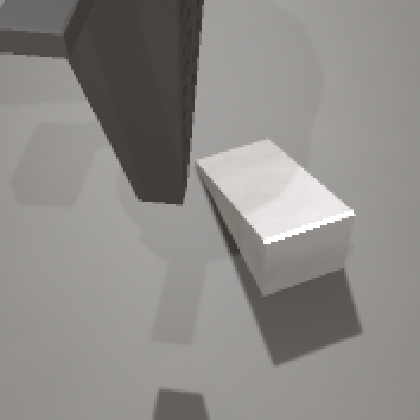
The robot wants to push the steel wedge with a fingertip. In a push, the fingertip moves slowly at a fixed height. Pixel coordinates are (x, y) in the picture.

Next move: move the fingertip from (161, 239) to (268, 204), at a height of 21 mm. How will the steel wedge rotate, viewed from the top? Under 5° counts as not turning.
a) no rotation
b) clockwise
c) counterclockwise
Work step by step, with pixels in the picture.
In the picture, it goes mostly right.
The center of mass is at (277, 214). Projected to the push's height, it's at (278, 200).
The push's line passes through the center of mass.
Pushing right, through the center of mass, slides it with almost no turn.
Answer: a
